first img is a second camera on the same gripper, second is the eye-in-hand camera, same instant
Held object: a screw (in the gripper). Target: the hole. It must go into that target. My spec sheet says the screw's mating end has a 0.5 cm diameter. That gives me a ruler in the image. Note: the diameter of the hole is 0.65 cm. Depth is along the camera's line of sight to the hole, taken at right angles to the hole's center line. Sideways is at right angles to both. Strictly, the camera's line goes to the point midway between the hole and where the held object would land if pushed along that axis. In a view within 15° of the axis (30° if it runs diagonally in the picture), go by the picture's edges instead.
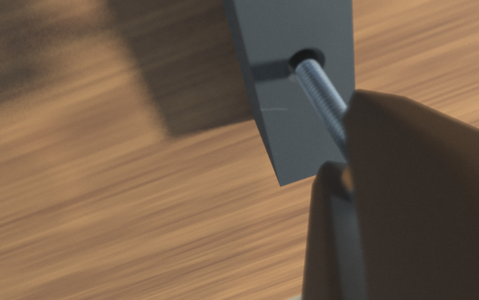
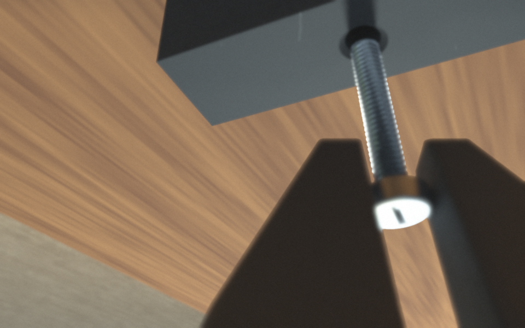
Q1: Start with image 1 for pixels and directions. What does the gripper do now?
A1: It's lined up and straight, so push it straight in.
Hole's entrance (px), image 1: [305, 65]
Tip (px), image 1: [306, 69]
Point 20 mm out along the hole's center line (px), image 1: [342, 131]
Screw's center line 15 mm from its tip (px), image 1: [335, 115]
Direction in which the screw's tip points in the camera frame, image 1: [-0.24, -0.67, 0.70]
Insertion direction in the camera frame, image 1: [-0.24, -0.70, 0.68]
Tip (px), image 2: [364, 48]
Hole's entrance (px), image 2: [363, 43]
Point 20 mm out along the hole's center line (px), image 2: [377, 134]
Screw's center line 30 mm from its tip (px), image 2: [395, 198]
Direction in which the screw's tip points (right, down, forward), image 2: [-0.04, -0.84, 0.54]
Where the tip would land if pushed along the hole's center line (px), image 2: [363, 42]
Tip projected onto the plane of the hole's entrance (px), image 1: [304, 65]
